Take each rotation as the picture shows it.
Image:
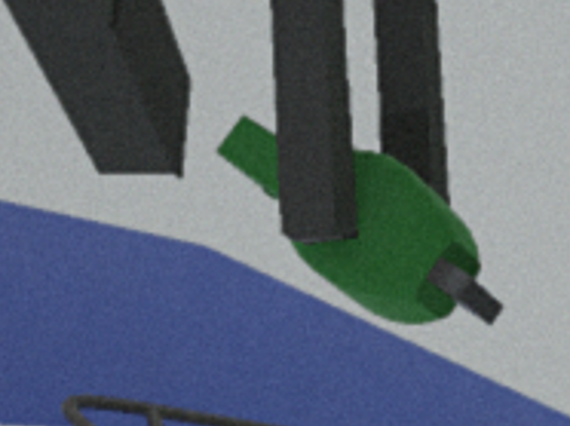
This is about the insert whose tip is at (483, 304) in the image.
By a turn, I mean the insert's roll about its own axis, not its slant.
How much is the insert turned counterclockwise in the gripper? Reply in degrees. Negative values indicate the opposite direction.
-15
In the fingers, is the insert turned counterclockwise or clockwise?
clockwise
